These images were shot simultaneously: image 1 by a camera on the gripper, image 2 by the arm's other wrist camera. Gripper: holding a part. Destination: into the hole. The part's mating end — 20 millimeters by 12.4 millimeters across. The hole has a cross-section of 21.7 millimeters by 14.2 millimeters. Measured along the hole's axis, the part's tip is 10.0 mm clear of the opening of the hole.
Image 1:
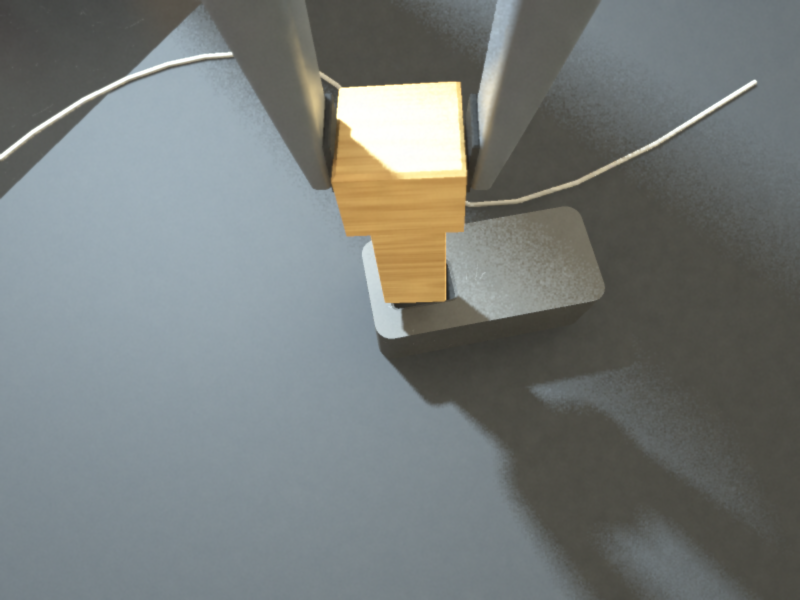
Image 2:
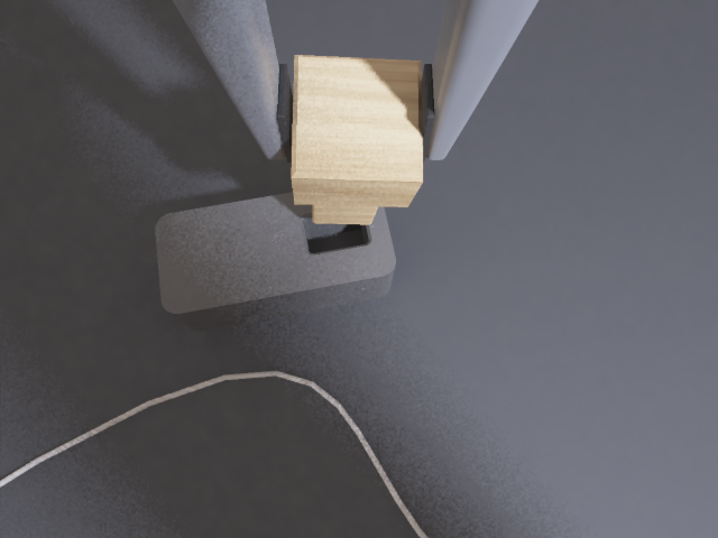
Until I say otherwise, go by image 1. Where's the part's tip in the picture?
(415, 285)

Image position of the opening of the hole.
(421, 284)

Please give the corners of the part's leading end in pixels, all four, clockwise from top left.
(385, 270), (444, 268), (446, 301), (384, 303)

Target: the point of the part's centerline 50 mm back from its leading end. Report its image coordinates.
(404, 185)

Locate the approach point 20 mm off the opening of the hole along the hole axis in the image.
(423, 261)

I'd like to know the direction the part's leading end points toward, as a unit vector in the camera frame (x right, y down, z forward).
[0.07, 0.47, 0.88]

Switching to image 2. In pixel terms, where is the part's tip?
(342, 206)

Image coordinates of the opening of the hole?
(335, 229)

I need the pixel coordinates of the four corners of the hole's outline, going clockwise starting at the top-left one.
(302, 216), (362, 206), (369, 242), (308, 253)

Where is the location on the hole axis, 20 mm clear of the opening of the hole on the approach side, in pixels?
(333, 205)

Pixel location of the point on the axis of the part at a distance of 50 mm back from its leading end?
(352, 150)

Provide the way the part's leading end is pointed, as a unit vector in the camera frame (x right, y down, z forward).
[-0.08, 0.16, 0.98]

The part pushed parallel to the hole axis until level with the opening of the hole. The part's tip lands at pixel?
(343, 218)

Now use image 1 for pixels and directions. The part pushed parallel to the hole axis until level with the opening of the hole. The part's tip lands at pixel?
(414, 296)

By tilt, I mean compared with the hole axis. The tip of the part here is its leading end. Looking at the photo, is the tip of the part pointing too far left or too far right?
It's pointing too far right.

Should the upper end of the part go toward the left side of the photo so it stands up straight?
No

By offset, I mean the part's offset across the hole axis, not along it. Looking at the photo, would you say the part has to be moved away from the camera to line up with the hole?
Yes

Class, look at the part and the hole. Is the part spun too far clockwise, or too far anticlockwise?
clockwise

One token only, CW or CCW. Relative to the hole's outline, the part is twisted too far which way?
CW

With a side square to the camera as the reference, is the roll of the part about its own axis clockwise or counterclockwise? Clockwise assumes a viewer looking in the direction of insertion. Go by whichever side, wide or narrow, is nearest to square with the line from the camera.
Clockwise

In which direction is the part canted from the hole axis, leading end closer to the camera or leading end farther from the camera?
Closer

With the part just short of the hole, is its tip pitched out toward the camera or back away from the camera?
Out toward the camera
